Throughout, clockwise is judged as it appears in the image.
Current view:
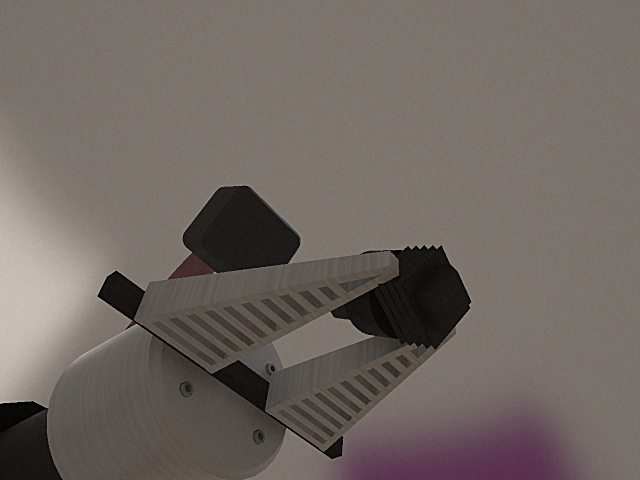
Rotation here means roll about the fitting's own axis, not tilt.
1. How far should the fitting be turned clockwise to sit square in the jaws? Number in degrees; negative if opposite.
-19

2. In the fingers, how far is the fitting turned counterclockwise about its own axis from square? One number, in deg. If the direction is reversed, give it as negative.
-19

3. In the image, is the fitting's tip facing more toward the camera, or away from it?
toward
